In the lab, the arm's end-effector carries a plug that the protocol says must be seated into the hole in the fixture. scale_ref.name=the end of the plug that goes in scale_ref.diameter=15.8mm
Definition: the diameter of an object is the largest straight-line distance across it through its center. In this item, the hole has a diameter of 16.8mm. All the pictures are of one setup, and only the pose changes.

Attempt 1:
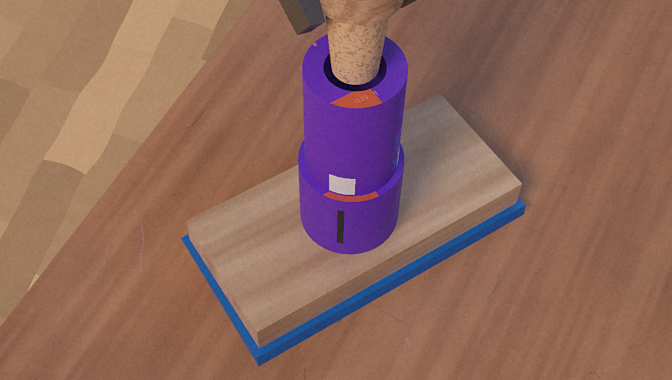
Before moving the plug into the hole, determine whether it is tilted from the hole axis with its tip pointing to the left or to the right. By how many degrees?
0°
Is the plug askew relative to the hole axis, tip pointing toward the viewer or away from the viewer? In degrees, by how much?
0°
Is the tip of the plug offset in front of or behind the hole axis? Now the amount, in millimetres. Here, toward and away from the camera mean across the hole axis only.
0.0 mm
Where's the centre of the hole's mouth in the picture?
(355, 67)
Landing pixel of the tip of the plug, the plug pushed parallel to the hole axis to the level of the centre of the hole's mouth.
(355, 67)
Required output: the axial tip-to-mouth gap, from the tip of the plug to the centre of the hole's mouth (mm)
0.2

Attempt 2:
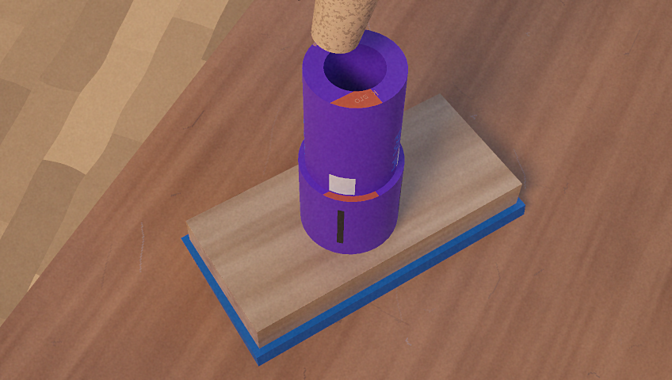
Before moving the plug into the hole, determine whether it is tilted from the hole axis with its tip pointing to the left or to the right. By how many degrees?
11° left
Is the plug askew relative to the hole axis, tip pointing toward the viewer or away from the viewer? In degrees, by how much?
1° toward
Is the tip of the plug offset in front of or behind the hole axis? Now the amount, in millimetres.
0.3 mm in front
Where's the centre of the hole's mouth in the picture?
(355, 67)
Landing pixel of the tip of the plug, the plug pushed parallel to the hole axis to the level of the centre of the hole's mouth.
(334, 67)
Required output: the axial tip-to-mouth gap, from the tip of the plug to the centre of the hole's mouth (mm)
12.1

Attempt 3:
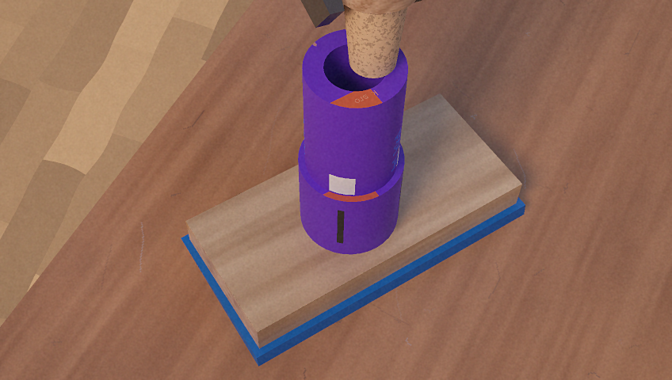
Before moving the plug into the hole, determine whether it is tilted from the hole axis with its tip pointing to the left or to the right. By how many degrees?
1° right
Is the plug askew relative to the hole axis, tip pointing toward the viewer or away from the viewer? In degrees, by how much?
2° toward
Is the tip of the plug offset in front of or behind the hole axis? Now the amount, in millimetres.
2.1 mm behind
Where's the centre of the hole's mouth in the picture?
(355, 67)
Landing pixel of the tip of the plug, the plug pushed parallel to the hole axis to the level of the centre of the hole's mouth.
(372, 62)
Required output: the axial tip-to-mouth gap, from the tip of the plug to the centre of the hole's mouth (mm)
0.4

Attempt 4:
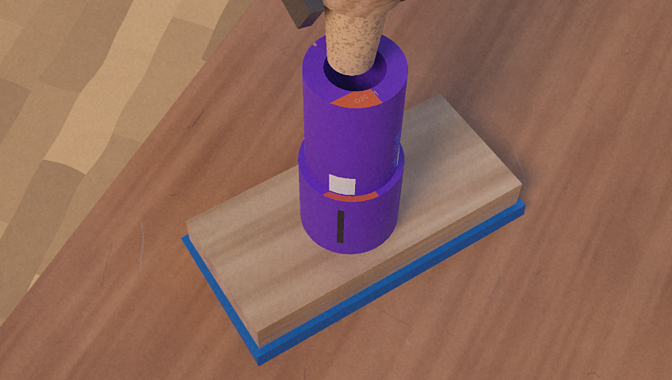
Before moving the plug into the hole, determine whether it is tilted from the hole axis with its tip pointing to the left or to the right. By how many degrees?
3° left
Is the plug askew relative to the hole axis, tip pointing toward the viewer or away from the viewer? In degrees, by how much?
1° away
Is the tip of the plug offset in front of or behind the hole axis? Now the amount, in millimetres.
1.2 mm behind
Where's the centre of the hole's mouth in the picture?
(355, 67)
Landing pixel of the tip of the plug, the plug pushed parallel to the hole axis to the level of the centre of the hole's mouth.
(350, 63)
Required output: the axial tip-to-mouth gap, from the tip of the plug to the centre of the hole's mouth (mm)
2.5

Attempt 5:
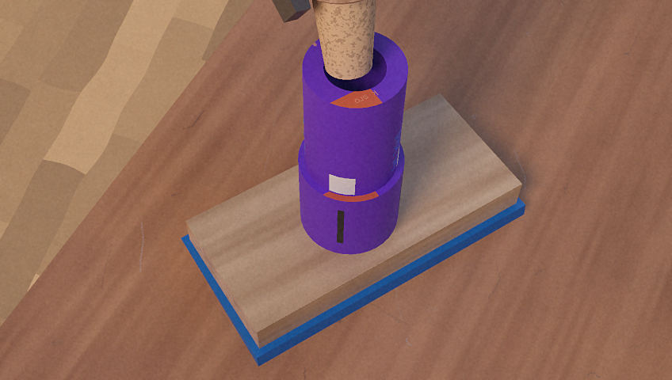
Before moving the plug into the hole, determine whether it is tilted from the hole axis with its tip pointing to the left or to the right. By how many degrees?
4° right
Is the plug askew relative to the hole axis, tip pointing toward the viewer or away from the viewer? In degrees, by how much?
10° toward
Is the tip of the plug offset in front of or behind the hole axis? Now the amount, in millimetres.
0.5 mm in front
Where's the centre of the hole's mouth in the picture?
(355, 67)
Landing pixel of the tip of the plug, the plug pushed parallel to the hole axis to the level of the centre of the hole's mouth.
(348, 68)
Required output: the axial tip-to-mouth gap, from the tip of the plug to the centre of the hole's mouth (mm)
1.4

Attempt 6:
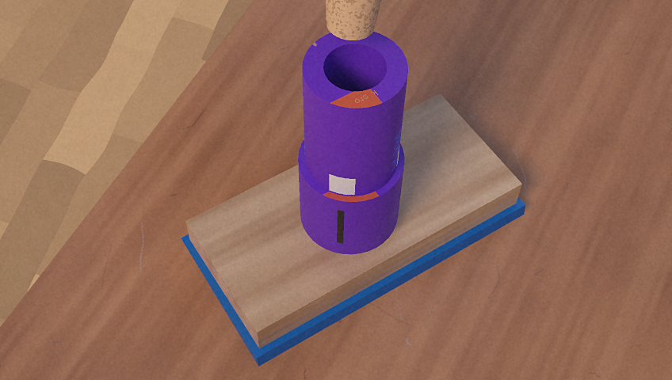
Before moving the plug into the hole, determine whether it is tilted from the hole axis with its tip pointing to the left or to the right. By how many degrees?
3° left
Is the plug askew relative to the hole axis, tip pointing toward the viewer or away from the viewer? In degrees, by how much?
6° toward
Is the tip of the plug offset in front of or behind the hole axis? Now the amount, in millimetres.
4.2 mm behind
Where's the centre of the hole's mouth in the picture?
(355, 67)
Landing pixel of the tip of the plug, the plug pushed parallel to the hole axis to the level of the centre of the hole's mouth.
(349, 55)
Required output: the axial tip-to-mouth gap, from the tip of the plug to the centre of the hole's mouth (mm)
11.5

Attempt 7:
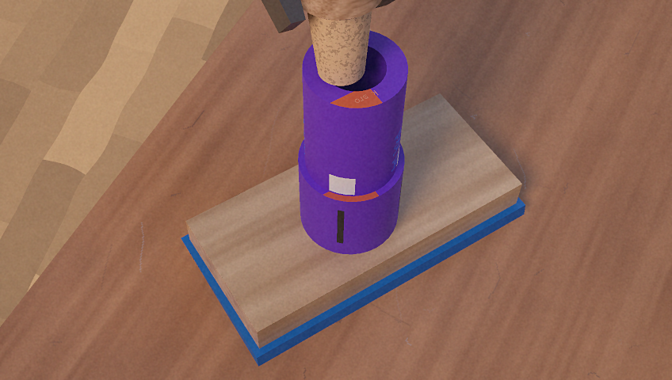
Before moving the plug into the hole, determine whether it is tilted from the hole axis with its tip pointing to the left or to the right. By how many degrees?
2° right
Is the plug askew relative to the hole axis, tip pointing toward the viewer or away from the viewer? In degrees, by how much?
4° toward
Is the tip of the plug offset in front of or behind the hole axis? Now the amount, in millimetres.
1.3 mm in front
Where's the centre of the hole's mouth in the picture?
(355, 67)
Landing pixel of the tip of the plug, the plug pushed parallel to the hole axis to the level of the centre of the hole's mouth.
(341, 70)
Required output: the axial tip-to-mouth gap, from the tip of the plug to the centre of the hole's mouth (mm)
0.6

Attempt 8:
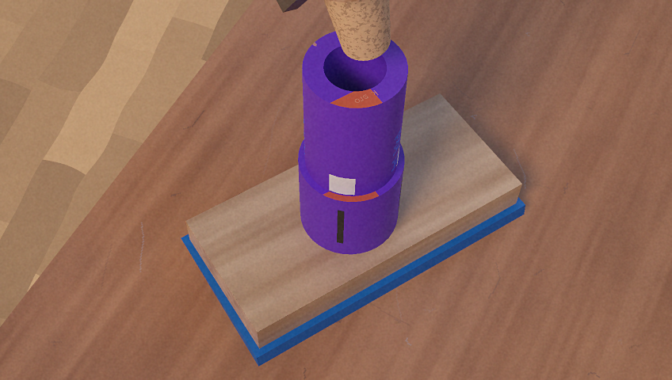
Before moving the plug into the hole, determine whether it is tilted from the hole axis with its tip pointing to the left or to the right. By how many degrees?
9° right
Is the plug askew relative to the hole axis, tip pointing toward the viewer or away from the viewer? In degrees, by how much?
4° away
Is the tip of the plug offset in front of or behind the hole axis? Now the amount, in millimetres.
2.7 mm in front
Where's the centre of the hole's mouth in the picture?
(355, 67)
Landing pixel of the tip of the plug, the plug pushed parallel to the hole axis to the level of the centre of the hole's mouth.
(364, 75)
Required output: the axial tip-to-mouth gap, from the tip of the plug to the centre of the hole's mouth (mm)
12.8
